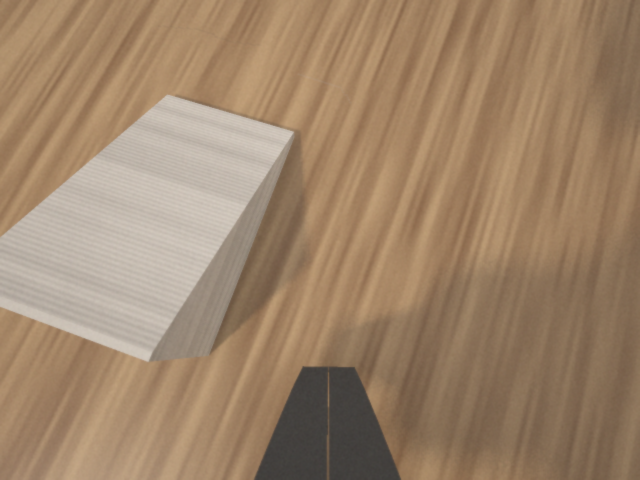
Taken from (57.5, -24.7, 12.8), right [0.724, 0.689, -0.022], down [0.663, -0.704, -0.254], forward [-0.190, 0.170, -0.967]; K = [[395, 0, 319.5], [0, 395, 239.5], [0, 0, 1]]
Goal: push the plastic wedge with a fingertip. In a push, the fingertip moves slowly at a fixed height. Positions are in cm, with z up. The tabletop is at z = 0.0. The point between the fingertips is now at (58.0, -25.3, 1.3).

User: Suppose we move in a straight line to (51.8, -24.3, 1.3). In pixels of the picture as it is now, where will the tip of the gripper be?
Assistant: (203, 204)

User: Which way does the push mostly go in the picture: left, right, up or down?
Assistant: up

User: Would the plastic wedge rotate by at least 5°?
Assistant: Yes
